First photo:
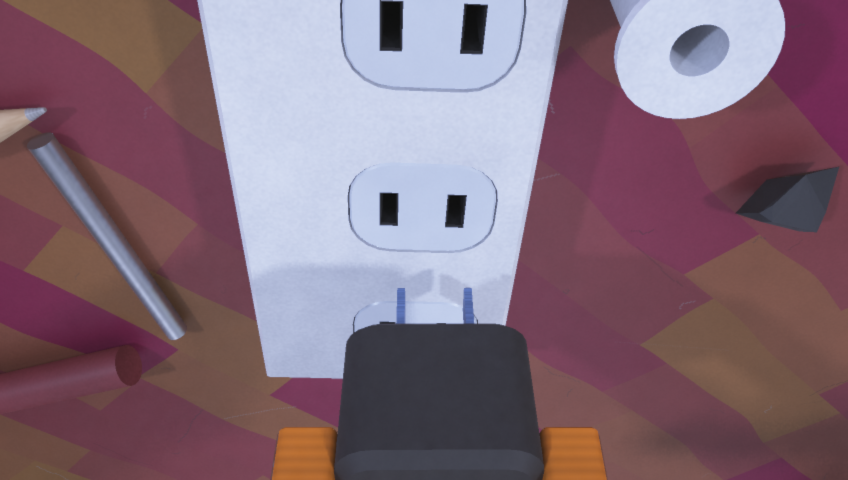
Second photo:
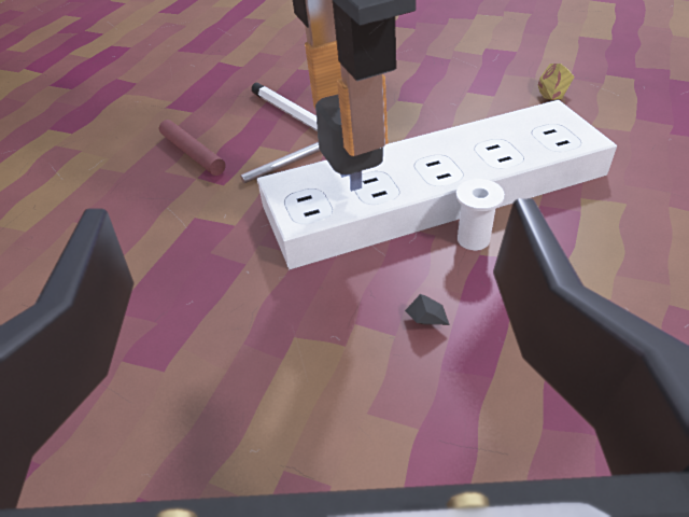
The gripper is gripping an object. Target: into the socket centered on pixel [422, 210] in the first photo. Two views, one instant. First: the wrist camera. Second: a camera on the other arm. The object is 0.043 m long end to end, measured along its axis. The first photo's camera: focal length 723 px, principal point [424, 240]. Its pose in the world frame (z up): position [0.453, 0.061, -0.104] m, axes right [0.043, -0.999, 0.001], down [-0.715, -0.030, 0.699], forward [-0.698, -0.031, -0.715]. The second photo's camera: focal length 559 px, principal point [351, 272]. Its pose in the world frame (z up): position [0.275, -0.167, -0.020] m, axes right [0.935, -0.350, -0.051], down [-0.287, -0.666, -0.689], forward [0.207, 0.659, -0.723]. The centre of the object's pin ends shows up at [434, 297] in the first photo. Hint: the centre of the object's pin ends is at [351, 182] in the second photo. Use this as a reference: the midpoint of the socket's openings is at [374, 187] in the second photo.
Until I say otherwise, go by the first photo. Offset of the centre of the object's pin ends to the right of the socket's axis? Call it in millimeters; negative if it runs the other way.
2.2
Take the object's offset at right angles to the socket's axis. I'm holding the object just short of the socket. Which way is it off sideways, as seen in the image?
Right.
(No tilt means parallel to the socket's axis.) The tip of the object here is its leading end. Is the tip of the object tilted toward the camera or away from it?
away
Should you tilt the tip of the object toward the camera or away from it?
toward
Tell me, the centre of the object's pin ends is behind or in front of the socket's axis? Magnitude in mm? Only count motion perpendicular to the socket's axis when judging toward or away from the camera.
behind, 14.2 mm
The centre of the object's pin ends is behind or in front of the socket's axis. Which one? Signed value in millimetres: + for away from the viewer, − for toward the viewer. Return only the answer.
14.2
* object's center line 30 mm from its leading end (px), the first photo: [437, 432]
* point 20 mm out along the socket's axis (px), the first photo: [422, 289]
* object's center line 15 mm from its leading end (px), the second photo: [350, 158]
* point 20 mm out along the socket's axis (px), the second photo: [374, 156]
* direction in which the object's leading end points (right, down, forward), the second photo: [0.02, 0.70, 0.72]
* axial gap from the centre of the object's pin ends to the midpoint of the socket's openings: 9.5 mm
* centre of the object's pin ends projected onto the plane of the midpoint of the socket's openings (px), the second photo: [352, 197]
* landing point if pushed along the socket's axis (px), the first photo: [433, 262]
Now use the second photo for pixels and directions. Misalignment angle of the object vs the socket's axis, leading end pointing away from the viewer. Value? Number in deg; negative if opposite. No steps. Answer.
0
